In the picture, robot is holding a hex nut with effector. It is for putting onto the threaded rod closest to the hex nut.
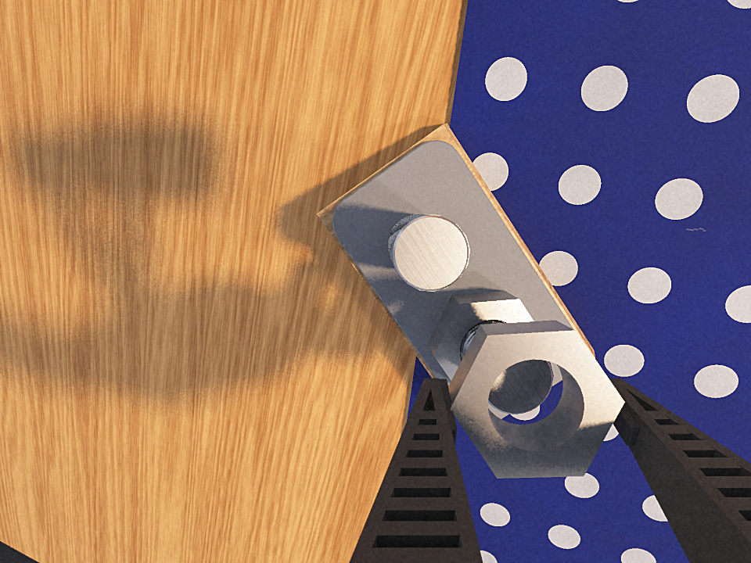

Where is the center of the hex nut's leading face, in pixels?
(521, 385)
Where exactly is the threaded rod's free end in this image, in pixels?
(516, 380)
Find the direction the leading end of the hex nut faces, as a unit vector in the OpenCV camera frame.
[0.11, -0.06, 0.99]
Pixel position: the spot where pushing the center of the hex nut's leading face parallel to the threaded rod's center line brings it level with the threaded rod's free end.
(516, 379)
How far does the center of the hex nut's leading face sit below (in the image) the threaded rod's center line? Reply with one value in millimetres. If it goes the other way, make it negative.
-0.1
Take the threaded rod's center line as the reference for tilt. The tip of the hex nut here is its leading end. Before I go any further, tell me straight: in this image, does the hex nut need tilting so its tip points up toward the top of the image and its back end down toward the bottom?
Yes
